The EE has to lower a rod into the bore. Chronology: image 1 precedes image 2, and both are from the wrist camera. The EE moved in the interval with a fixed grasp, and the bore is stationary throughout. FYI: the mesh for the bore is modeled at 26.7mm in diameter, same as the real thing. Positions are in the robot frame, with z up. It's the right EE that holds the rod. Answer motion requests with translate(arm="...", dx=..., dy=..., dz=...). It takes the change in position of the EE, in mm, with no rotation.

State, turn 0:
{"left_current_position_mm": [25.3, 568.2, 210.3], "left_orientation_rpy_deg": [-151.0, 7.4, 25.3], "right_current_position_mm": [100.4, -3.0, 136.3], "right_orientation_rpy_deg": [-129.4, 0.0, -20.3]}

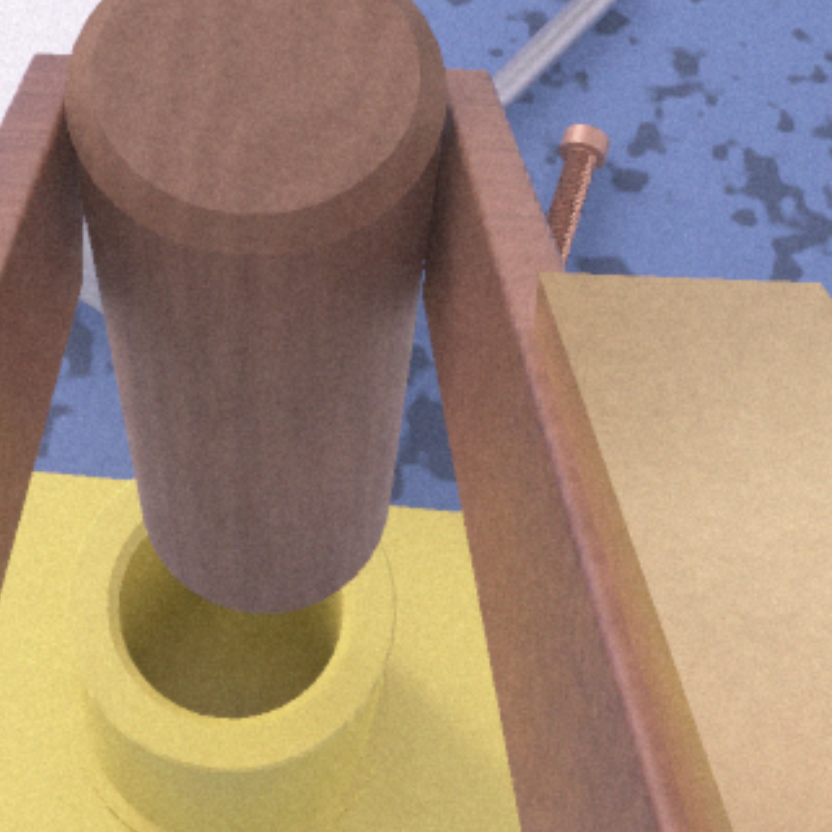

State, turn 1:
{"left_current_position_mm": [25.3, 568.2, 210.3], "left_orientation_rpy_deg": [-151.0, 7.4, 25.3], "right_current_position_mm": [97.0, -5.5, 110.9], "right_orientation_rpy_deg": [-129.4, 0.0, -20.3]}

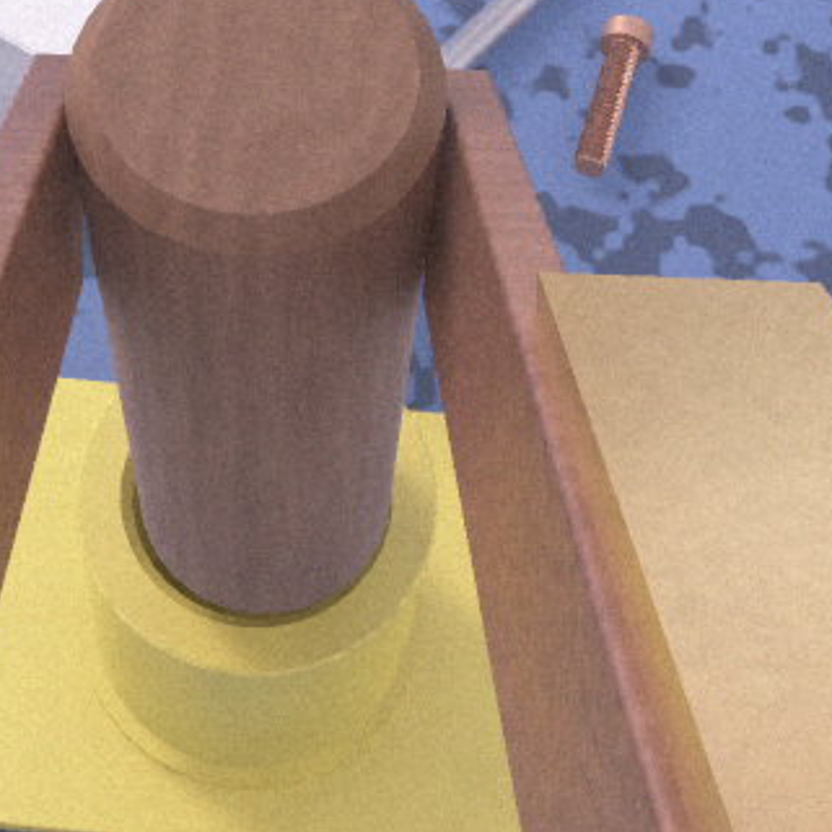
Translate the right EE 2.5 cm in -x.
translate(arm="right", dx=-25.0, dy=0.0, dz=0.0)

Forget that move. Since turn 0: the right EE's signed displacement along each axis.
[-3.4, -2.5, -25.4]

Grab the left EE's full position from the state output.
[25.3, 568.2, 210.3]
